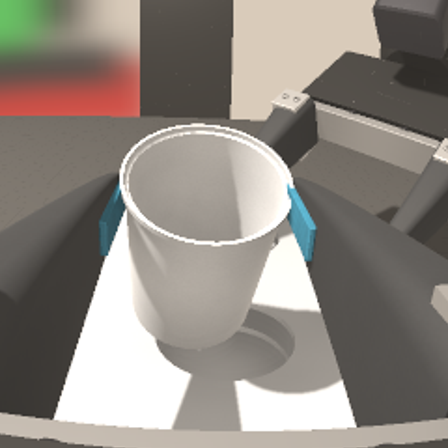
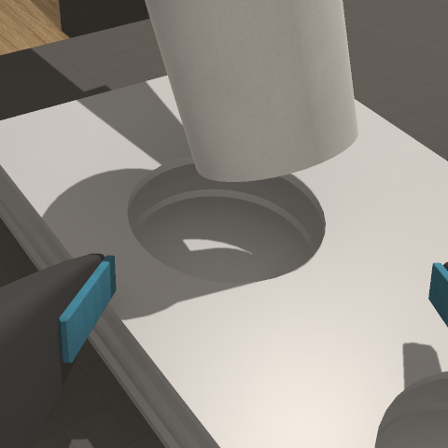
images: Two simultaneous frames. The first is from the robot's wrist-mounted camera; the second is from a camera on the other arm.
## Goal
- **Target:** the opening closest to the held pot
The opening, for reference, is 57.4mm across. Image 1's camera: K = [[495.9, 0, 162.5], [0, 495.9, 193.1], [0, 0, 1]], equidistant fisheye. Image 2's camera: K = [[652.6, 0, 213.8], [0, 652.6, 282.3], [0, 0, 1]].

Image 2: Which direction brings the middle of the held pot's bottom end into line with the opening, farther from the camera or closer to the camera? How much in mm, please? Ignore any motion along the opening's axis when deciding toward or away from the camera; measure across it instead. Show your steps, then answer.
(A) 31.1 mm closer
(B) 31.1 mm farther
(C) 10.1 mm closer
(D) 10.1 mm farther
Image 2: leading end at (275, 147), opening at (227, 211)
Image 1: leading end at (190, 297), opening at (225, 335)
Let g be the gap along the axis, d the offset away from image 2's camera, and s the offset to the right in image 2
s ≈ 10.9 mm
In image 2 it looks 19.4 mm out along the axis: 0.77 g + 0.63 d - 0.02 s = 19.4
In image 1 it looks 13.9 mm out along the axis: 0.81 g - 0.43 d + 0.39 s = 13.9
Solving: g = 17.3 mm, d = 10.1 mm
=> C
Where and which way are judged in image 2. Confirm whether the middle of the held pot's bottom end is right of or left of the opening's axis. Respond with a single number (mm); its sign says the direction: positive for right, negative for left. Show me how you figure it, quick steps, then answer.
Leading end at (275, 147), opening at (227, 211)
Gap along the axis ≈ 17.2 mm
Pushed straight in, it lands at (267, 195)
Its miss has a component of 37.0 px right
Scale that way ≈ 3.39 px/mm
Offset = 37.0 / 3.39 = 10.9 mm
=> 10.9
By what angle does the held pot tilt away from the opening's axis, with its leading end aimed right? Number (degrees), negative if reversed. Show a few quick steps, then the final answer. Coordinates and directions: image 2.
Leading end at (275, 147)
30 mm back along its center line: (252, 38)
If it were straight, that would be at (293, 45)
The difference has a component of 41.5 px left
At about 3.94 px/mm, that's 41.5 / 3.94 = 10.5 mm
Its back end leans asin(10.5 / 30) = 20° that way, so its leading end points right
=> 20
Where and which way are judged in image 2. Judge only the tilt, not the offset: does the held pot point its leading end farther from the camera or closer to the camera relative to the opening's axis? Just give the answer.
closer
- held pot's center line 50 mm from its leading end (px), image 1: (203, 210)
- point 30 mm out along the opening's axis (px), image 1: (230, 271)
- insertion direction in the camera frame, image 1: [0.00, 0.94, 0.33]
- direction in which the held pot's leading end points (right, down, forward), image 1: [-0.04, 0.71, 0.70]
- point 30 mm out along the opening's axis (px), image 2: (238, 121)
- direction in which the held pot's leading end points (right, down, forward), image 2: [0.24, 0.85, 0.47]
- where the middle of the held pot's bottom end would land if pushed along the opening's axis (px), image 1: (189, 332)
